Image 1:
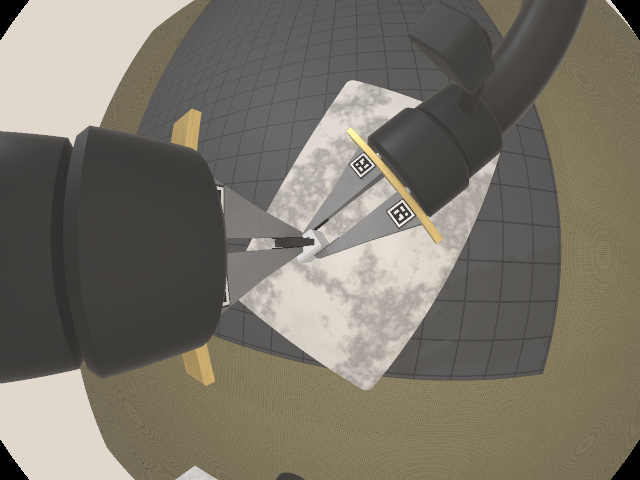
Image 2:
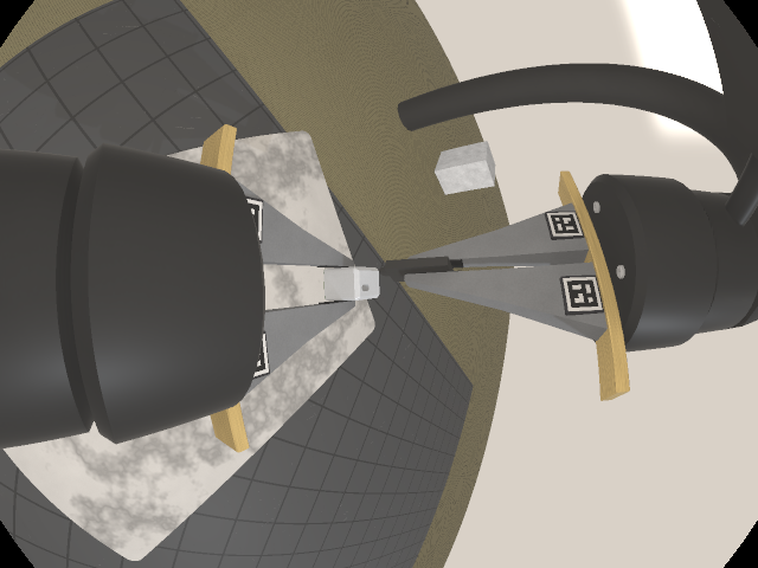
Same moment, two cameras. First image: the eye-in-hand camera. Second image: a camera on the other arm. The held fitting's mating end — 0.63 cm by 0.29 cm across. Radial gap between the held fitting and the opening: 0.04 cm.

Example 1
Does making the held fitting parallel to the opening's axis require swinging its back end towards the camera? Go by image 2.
yes

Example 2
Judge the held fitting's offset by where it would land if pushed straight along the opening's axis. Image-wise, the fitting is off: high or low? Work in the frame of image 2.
High

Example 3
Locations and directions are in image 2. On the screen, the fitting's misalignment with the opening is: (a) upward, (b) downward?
(a) upward

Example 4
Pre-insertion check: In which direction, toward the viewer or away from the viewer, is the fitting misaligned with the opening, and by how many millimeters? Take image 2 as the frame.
Toward the viewer, 6 mm

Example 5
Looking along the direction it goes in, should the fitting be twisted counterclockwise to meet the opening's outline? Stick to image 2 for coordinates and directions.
Yes.

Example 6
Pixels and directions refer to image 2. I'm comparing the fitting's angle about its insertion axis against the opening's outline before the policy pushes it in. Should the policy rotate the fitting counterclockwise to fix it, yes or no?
Yes.

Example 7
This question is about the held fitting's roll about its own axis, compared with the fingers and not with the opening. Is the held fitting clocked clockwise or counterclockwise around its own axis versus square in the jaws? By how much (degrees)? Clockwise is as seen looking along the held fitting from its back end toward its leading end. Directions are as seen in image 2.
Hard to tell from this view: probably between 1° clockwise and 31° counterclockwise. I'd look again from closer, or from another side.
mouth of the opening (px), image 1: [306, 240]
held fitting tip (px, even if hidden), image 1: [310, 242]
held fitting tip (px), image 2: [380, 272]
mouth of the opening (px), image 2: [365, 287]
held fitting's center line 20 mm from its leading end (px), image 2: [418, 269]
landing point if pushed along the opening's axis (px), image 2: [358, 273]
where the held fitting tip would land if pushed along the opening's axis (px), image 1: [317, 243]

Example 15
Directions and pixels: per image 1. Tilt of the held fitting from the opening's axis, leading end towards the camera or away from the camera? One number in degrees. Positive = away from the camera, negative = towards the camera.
-2
